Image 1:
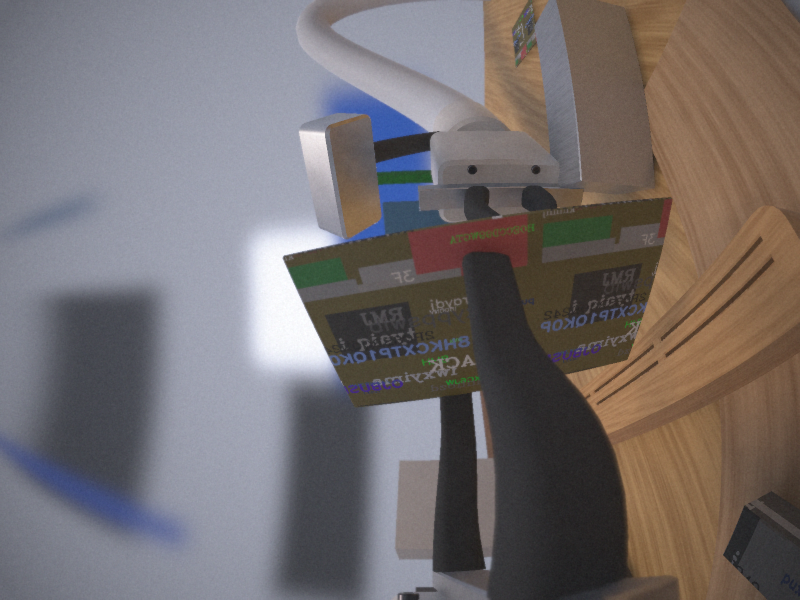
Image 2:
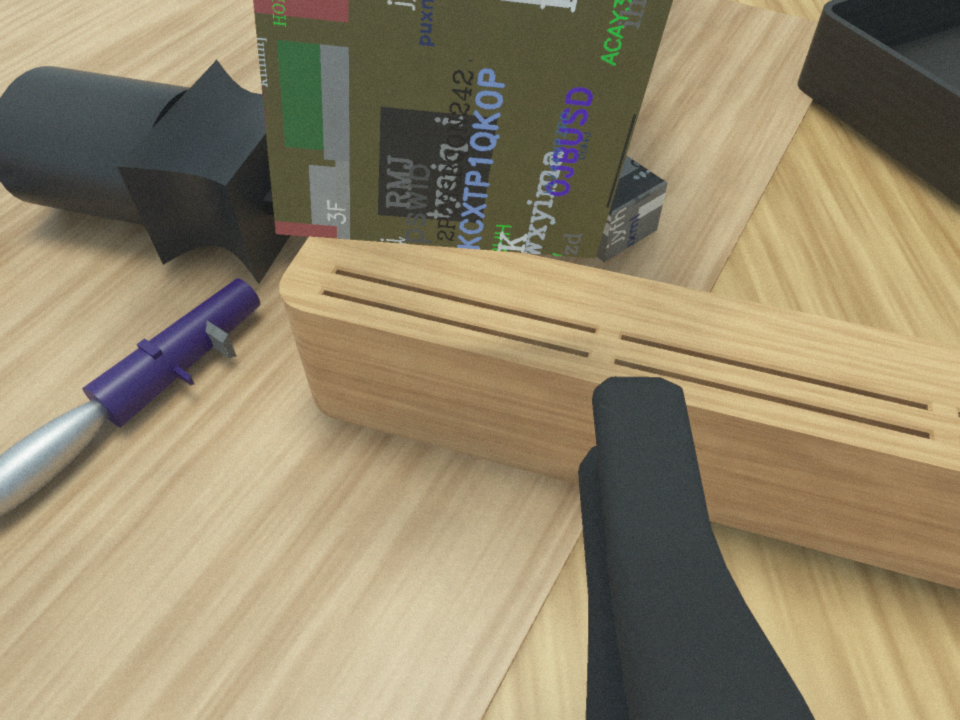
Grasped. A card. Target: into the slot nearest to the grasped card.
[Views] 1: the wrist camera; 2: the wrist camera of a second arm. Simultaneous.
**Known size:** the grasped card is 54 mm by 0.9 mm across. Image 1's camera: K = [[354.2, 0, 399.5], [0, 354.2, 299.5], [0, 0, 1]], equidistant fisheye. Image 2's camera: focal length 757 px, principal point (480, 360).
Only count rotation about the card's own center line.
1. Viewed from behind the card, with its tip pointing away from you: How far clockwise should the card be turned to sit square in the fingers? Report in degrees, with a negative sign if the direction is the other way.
10
